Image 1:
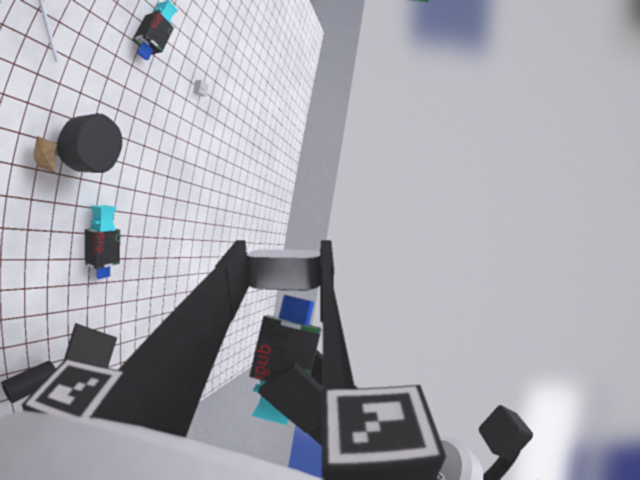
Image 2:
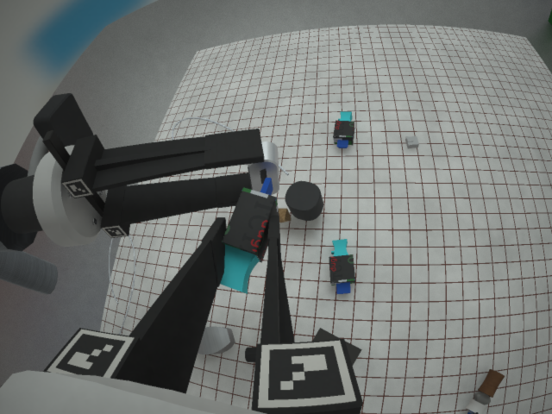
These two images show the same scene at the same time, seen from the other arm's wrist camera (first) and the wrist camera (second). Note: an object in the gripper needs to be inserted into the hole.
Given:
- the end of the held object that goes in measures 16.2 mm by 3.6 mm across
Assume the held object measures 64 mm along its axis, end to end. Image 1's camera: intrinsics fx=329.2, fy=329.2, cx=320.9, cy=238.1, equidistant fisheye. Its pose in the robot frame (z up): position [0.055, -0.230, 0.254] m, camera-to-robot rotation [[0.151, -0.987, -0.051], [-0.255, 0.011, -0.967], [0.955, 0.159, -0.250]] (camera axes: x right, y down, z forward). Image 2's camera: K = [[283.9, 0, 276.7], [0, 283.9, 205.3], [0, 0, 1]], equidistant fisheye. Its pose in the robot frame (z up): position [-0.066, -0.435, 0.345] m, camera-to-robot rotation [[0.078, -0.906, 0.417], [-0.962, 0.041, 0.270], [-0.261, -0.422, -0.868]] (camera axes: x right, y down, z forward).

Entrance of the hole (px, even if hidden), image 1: [289, 285]
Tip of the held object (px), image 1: [299, 297]
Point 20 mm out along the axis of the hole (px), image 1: [290, 322]
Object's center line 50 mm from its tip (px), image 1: [277, 390]
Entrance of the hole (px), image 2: [263, 177]
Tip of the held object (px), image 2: [269, 182]
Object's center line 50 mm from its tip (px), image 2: [239, 263]
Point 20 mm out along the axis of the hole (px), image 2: [263, 204]
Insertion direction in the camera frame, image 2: [-0.03, -0.84, 0.55]
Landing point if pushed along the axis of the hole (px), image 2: [269, 172]
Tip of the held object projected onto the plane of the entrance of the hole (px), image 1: [298, 283]
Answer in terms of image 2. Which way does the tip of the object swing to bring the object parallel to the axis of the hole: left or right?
Left
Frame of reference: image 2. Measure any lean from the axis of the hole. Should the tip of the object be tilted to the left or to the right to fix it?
The tip should be tilted to the left.
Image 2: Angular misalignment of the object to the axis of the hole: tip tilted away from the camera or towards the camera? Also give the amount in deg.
Towards, 14 deg
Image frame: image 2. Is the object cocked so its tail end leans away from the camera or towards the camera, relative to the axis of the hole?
Away
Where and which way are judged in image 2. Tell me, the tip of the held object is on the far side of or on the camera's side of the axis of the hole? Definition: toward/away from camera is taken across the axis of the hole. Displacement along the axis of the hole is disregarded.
Camera's side
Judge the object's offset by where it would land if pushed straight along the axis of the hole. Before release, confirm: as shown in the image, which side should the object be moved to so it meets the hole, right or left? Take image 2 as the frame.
Left
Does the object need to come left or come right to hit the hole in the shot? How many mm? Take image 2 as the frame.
Left, 3.4 mm
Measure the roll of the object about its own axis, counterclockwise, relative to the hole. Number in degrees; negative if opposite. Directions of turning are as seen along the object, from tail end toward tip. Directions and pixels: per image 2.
-1
